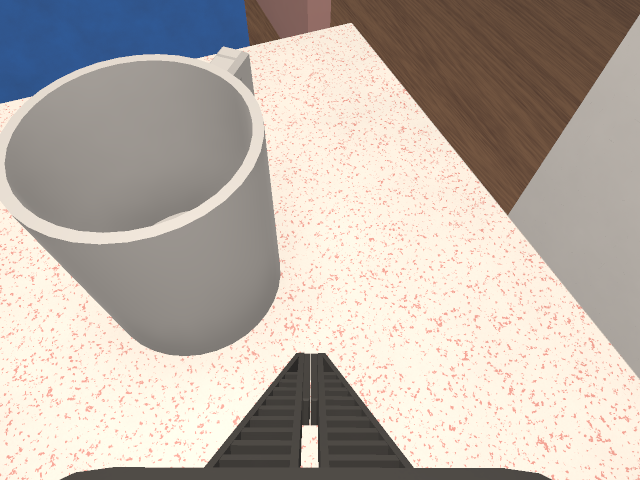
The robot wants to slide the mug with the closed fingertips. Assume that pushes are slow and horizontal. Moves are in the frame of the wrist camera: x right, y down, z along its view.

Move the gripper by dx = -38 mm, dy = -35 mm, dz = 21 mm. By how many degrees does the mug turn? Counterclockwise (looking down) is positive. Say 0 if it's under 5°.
0

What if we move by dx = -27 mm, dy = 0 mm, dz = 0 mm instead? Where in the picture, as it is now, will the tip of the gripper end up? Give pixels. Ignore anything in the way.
[238, 364]

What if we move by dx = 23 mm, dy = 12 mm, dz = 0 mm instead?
[372, 395]
